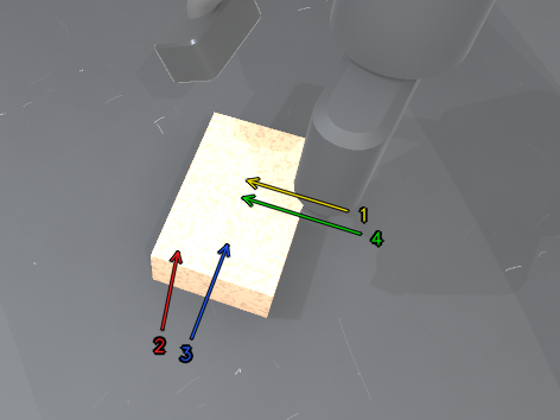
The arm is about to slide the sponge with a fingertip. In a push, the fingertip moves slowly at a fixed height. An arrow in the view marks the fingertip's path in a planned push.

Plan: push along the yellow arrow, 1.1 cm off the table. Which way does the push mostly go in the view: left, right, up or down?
left

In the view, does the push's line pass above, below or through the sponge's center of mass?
Above it

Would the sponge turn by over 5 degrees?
Yes
